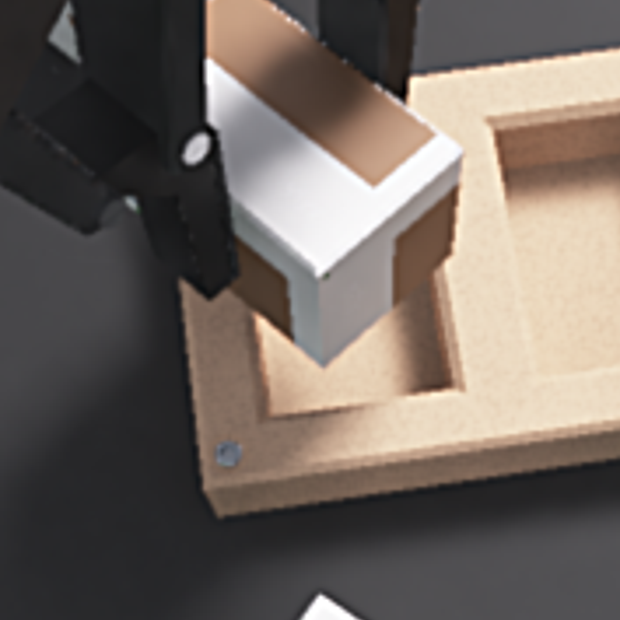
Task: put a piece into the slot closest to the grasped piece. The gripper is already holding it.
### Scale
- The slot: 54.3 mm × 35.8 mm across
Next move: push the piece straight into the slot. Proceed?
Not yet. Swing the piece's upper end 3.0 deg to the left and 6.9 deg toward the viewer, pivoting on its lower end. Roll it 38.1 deg clockwise, as seen from its upper end. Move the piece 9.0 mm to the right and 1.4 mm away from the viewer. Then push it straight in.
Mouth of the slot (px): (341, 270)
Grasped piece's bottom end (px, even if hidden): (285, 228)
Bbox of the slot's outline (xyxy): [233, 135, 455, 412]
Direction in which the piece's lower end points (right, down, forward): [-0.03, 0.39, 0.92]
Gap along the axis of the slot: 21.4 mm
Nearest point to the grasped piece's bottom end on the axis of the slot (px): (334, 214)
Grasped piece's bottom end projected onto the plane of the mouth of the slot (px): (296, 283)
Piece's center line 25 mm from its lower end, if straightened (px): (270, 150)
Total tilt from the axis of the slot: 7.5 deg
